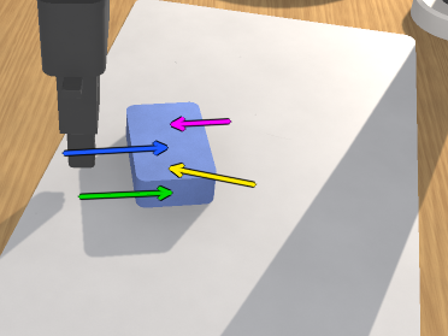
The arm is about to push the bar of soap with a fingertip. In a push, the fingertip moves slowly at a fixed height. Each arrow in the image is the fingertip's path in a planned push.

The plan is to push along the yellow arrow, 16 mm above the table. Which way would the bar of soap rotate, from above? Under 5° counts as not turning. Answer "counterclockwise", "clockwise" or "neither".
clockwise
